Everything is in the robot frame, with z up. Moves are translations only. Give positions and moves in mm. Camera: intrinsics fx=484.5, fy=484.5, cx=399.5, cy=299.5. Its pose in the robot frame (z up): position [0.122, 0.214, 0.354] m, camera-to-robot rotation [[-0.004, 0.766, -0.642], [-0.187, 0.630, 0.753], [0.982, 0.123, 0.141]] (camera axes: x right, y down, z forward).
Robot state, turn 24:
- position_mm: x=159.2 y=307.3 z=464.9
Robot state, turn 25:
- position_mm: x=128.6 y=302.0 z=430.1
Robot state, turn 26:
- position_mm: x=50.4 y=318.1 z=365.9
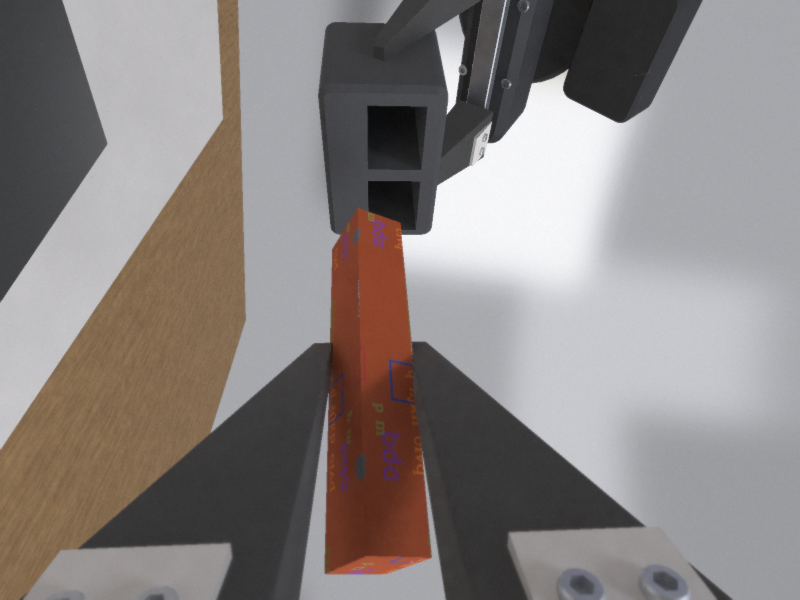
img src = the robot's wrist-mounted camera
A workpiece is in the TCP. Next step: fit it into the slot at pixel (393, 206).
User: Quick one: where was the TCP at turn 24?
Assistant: x=159.2 y=307.3 z=464.9

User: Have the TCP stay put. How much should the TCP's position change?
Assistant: x=0.0 y=0.0 z=0.0
